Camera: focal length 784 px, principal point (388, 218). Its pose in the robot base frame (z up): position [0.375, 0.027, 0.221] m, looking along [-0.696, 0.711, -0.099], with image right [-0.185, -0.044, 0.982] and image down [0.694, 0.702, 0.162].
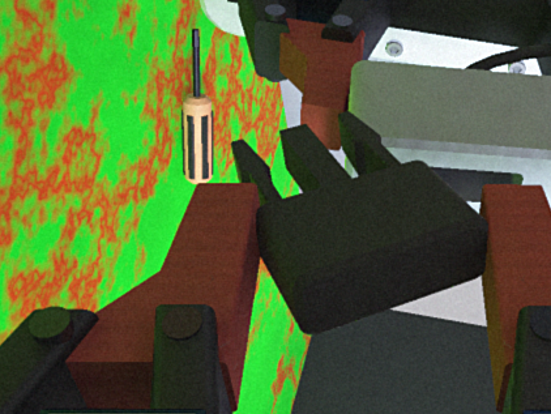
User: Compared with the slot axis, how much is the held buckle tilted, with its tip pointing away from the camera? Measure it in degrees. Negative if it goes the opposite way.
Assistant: +14
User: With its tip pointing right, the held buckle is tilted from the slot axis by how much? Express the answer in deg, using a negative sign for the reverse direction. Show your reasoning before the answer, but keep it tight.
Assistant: Tip at (294, 144)
30 mm back along its center line: (360, 229)
If it were straight, that would be at (278, 277)
The difference has a component of 83.2 px right
At about 6.89 px/mm, that's 83.2 / 6.89 = 12.1 mm
Its back end leans asin(12.1 / 30) = 24° that way, so its tip points left
Final answer: -24
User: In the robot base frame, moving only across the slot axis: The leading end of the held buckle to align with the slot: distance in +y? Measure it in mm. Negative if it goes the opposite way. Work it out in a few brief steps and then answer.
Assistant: Move right ≈ 29.4 mm, along [-0.19, -0.03, 0.98]
Move away from the camera ≈ 14.1 mm, along [-0.01, 1.00, 0.03]
y: 29.4 × -0.03 + 14.1 × 1.0 = 13.2 mm
Final answer: +13.2
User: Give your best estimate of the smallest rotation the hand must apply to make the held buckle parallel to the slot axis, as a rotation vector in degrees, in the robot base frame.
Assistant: [-3, 24, 14]
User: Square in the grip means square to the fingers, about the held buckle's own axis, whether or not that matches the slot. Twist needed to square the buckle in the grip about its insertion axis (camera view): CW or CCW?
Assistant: CW
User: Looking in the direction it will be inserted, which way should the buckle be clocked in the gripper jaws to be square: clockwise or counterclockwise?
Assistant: Clockwise
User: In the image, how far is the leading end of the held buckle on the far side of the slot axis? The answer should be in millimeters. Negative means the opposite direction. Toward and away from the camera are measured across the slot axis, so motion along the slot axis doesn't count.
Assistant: -14.1
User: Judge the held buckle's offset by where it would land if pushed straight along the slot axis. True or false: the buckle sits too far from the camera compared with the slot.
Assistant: False
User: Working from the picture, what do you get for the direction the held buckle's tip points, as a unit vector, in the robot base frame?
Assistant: [-0.80, 0.23, -0.56]
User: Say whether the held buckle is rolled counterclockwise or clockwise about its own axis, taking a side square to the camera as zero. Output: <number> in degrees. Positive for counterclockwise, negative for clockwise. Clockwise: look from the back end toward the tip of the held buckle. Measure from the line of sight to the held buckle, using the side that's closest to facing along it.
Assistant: -25
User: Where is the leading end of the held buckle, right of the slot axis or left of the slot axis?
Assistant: left
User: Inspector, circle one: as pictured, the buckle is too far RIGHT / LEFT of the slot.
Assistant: Left
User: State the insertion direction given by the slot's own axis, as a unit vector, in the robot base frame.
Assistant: [-0.98, 0.00, -0.19]
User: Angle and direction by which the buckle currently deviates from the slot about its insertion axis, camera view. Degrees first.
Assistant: 8° counterclockwise
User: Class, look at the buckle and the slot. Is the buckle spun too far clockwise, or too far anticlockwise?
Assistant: anticlockwise
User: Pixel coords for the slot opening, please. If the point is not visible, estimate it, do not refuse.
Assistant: (456, 185)
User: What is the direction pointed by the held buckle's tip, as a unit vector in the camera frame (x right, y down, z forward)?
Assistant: [-0.41, -0.48, 0.78]
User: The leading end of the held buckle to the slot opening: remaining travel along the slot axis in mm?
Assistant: 5.3 mm
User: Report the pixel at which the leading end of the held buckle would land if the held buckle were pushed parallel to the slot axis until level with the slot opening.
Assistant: (297, 125)
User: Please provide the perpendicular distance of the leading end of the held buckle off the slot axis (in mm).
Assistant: 32.6 mm
